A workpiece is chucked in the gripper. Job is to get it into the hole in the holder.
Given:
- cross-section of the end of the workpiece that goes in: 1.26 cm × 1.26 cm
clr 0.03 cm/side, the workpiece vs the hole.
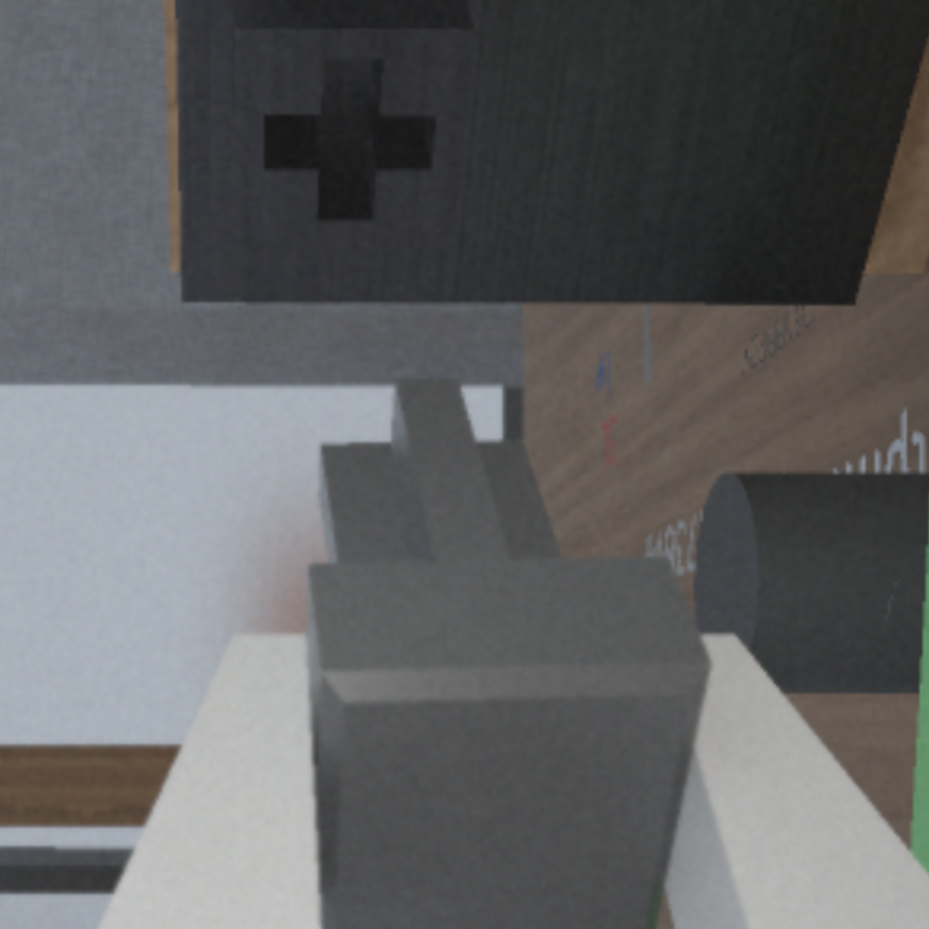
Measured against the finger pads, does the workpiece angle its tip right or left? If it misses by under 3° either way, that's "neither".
neither

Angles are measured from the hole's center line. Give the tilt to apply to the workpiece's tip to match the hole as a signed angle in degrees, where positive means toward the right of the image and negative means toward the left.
+3°

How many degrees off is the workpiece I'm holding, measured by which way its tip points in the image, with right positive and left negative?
-3°

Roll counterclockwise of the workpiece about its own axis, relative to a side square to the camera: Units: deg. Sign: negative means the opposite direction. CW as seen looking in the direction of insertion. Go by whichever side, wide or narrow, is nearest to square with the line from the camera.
-15

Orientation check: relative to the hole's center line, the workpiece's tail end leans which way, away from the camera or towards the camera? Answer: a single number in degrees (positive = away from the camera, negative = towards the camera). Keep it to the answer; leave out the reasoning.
-3

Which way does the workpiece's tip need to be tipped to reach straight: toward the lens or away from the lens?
Toward the lens, by 3°.

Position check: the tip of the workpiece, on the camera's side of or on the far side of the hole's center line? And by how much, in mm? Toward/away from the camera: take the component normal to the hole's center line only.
4.4 mm to the far side

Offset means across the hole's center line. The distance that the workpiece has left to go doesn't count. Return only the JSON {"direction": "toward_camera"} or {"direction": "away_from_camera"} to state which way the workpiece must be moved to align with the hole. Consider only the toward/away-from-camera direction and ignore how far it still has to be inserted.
{"direction": "toward_camera"}
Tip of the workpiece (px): [419, 468]
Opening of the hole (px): [349, 143]
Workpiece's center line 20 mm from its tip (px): [464, 662]
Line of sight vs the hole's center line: 25°
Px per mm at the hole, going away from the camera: 12.2
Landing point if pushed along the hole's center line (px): [380, 191]
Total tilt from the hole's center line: 4°
